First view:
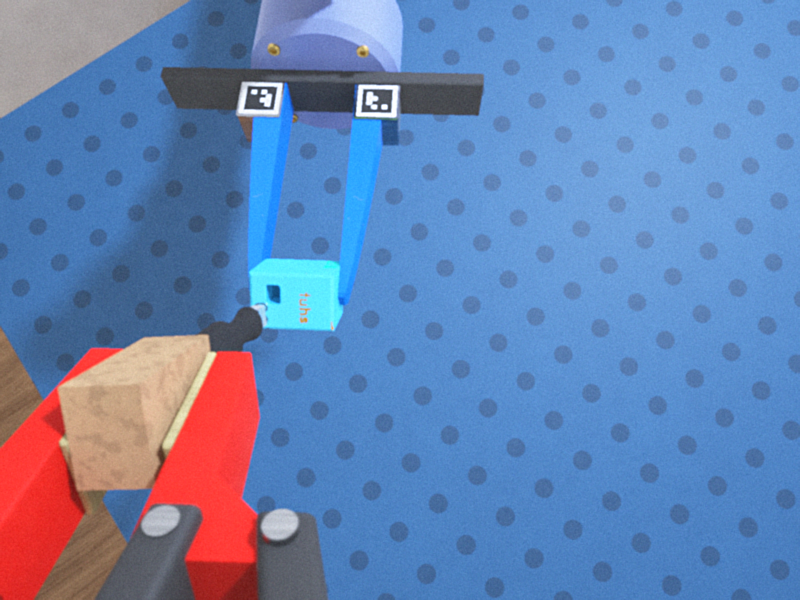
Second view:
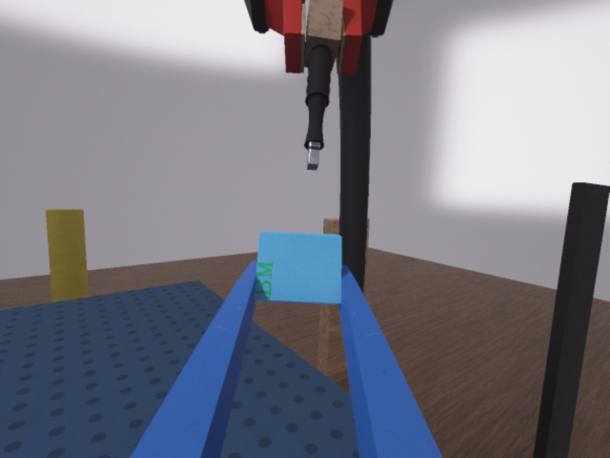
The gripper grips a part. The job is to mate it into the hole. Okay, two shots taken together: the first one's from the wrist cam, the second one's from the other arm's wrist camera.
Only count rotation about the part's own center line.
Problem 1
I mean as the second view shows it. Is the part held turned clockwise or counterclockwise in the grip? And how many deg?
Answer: clockwise, 5°
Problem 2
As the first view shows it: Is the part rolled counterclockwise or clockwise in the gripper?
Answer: counterclockwise
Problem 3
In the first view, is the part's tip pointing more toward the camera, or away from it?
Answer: away
